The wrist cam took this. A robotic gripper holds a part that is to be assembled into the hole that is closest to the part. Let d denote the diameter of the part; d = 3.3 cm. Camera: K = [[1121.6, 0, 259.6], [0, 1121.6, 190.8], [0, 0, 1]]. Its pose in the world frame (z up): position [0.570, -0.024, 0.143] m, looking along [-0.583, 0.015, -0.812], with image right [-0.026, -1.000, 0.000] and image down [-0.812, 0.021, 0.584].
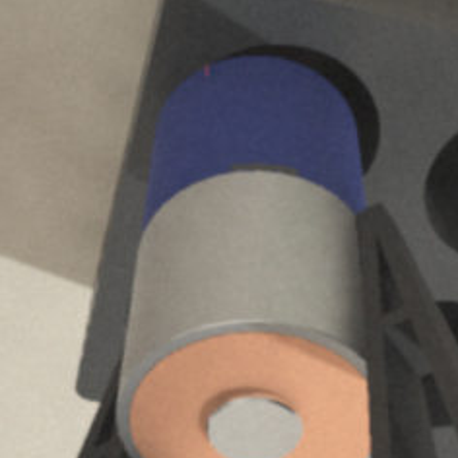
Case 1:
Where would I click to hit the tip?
(255, 143)
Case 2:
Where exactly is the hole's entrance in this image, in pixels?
(277, 135)
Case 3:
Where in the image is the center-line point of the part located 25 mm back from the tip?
(255, 238)
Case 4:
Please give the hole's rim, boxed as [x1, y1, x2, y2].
[174, 44, 380, 217]
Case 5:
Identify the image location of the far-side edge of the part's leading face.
(257, 223)
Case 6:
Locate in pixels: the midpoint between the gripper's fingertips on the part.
(260, 274)
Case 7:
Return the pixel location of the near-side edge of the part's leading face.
(254, 54)
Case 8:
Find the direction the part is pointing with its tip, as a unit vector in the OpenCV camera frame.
[0.00, -0.58, 0.81]
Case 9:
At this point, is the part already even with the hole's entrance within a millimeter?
yes
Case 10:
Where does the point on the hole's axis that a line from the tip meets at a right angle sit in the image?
(277, 136)
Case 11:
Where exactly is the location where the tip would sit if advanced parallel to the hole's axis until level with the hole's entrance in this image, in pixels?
(255, 143)
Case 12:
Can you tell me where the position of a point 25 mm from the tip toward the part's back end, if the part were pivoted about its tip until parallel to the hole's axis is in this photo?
(255, 238)
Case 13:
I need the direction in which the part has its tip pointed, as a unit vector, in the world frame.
[0.00, 0.00, -1.00]
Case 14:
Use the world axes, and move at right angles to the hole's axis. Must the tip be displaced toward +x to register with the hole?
yes
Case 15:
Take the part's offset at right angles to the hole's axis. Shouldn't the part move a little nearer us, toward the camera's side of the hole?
Yes
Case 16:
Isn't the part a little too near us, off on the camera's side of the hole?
No
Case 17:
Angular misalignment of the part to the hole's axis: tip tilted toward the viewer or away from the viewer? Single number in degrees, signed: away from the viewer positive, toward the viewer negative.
0.0
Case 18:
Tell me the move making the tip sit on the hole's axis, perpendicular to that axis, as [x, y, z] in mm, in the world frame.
[1.4, -3.5, 0.0]
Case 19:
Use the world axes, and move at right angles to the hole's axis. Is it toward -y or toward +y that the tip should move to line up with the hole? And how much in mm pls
3.5 mm -y
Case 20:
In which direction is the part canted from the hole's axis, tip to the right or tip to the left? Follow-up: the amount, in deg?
0.0°
